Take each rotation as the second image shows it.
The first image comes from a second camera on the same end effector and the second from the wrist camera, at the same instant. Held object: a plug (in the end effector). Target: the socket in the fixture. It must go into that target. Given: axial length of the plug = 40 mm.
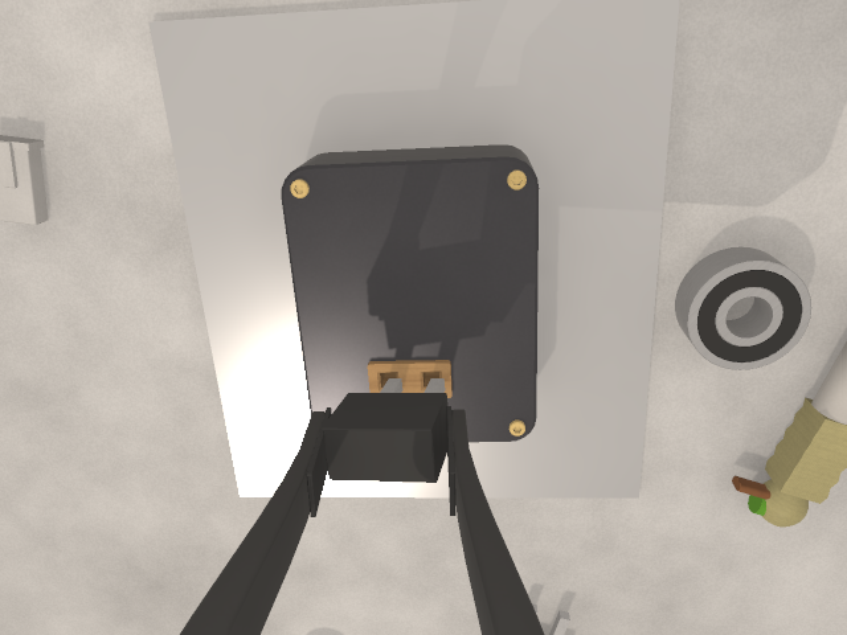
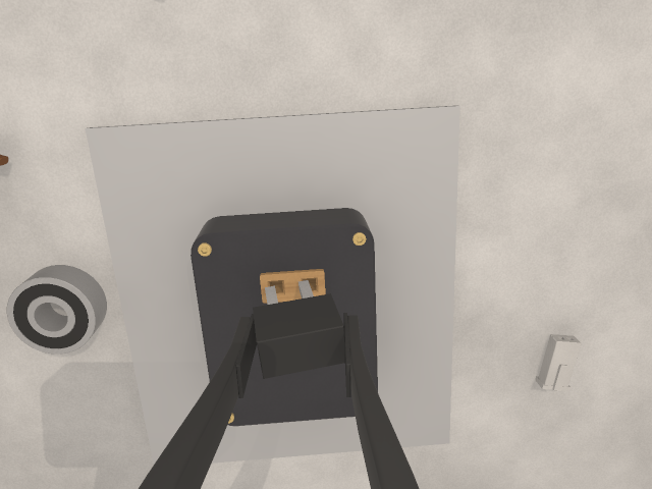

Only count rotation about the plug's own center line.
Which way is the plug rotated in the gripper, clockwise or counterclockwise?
Counterclockwise
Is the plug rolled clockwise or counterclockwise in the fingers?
Counterclockwise
